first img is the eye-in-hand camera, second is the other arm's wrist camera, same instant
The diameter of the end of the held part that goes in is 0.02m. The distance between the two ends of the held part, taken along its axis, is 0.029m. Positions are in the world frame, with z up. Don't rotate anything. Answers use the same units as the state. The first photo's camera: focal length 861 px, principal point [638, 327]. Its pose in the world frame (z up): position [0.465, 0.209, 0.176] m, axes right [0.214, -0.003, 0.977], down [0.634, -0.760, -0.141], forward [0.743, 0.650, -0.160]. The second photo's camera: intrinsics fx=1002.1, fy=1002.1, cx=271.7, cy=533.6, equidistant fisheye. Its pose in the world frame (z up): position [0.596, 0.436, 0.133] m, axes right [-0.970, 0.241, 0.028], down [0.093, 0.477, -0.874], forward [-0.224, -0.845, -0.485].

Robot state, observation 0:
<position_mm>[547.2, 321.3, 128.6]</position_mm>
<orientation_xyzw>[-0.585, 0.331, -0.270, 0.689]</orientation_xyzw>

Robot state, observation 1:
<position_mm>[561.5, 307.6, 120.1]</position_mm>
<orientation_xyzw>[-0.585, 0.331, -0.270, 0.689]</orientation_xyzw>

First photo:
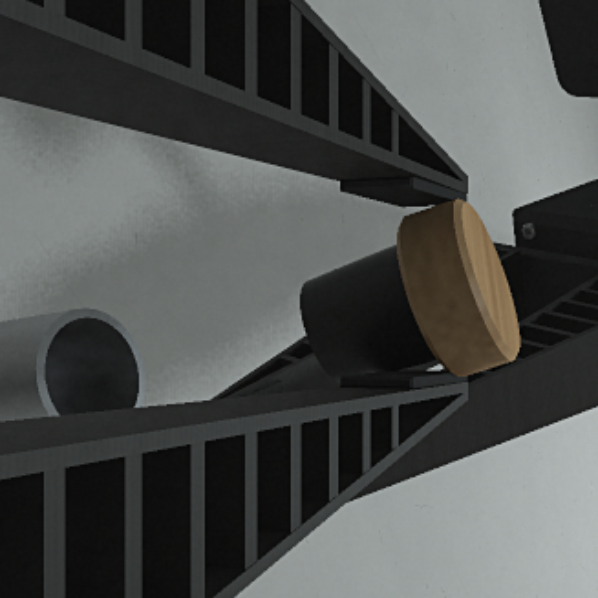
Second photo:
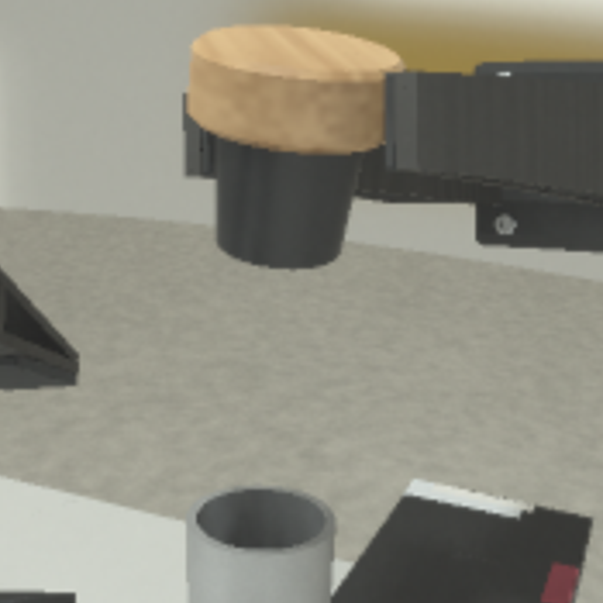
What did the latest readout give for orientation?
[-0.585, 0.331, -0.270, 0.689]
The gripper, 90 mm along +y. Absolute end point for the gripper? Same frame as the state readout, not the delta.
[561.5, 397.6, 120.1]
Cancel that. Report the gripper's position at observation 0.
[547.2, 321.3, 128.6]
